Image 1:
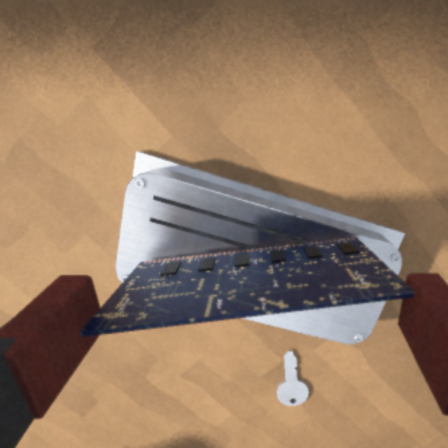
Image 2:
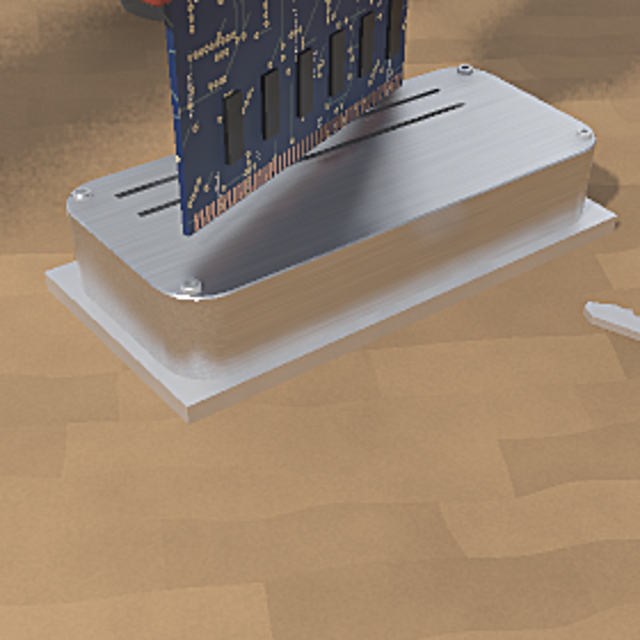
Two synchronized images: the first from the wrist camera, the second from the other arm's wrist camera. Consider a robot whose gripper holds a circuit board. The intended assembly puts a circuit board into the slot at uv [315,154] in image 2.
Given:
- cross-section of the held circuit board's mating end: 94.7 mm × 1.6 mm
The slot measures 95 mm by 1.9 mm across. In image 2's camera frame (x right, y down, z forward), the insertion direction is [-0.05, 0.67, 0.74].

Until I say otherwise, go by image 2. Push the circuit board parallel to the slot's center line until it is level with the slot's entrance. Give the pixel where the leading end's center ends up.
(306, 160)

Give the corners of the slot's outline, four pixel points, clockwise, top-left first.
(145, 210), (455, 104), (460, 107), (150, 214)

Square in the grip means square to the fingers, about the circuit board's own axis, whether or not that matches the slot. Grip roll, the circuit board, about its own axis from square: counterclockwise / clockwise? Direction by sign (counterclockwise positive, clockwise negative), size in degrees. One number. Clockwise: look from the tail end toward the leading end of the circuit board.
5.3

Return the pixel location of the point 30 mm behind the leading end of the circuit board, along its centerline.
(306, 13)

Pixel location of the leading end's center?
(305, 151)

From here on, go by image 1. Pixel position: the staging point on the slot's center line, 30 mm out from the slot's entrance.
(256, 273)

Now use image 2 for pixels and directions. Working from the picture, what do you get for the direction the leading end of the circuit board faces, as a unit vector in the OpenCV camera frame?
[-0.05, 0.70, 0.72]

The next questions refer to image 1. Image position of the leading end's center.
(249, 250)

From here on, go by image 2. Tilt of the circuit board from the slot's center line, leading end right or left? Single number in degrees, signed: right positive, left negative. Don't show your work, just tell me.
-0.6

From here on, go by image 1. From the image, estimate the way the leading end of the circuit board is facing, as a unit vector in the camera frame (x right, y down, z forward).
[-0.08, -0.40, 0.91]

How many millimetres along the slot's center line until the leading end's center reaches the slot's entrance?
2.1 mm

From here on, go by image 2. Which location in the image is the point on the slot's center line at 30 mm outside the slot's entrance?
(315, 20)

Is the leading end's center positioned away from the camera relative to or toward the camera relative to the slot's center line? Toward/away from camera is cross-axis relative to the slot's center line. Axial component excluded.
Toward

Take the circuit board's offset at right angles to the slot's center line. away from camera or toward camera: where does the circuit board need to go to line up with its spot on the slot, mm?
away from camera, 2.9 mm

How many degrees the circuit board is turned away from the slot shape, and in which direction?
22.3° counterclockwise

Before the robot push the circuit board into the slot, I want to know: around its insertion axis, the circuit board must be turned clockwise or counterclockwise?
Clockwise

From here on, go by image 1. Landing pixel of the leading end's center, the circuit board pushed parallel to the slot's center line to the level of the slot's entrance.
(249, 249)

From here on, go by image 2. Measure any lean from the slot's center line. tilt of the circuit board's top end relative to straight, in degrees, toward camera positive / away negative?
-2.4°

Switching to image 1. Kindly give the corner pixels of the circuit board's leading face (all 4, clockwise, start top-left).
(146, 261), (351, 237), (351, 241), (147, 264)

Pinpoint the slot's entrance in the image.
(258, 249)

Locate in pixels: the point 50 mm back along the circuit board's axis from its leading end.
(249, 295)

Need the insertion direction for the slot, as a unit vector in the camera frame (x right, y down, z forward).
[-0.04, -0.42, 0.91]

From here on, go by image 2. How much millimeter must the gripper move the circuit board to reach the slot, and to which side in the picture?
2.2 mm to the right
